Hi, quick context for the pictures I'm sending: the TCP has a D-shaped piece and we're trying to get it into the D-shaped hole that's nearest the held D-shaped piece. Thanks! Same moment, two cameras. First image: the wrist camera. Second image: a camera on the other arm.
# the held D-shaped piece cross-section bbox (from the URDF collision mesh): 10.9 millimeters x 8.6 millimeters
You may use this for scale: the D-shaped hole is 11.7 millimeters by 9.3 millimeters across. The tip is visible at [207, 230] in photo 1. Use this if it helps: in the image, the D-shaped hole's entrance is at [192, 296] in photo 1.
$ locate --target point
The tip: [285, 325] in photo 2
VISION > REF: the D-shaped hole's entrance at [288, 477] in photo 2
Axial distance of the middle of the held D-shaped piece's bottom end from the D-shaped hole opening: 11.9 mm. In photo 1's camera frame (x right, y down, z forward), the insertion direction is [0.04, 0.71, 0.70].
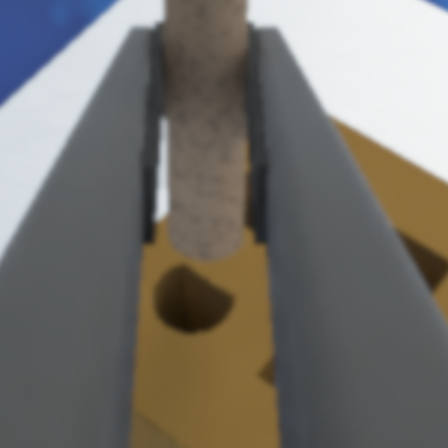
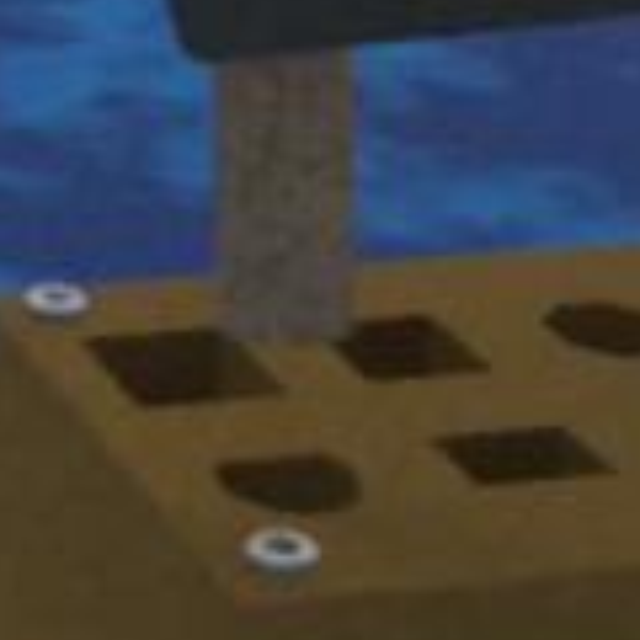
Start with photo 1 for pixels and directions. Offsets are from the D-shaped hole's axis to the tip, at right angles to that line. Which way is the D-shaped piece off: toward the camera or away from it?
Away from the camera, 2.6 mm.
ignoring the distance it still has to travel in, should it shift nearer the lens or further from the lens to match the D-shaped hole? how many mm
nearer the lens, 2.6 mm
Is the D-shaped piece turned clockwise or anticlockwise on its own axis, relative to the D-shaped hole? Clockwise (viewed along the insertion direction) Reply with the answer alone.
clockwise
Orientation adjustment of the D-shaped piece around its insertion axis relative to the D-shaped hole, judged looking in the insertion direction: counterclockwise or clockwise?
counterclockwise
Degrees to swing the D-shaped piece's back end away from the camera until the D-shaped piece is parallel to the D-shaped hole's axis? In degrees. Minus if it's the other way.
-8
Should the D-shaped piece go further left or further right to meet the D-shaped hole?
left
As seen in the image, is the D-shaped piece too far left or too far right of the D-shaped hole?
Too far right
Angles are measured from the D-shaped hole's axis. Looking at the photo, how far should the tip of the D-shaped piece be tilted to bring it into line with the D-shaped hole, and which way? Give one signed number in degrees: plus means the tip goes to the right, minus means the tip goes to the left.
3°
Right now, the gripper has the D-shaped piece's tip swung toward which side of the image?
Left
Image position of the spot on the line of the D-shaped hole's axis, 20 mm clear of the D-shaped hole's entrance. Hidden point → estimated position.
[185, 214]
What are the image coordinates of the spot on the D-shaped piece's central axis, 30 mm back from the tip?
[207, 64]
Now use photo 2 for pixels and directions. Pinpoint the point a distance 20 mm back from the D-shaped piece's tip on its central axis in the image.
[282, 86]
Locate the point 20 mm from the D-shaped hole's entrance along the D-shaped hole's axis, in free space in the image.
[315, 253]
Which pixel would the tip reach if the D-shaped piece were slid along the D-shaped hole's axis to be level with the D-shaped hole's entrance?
[270, 455]
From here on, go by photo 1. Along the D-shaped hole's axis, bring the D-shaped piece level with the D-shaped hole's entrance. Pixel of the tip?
[210, 278]
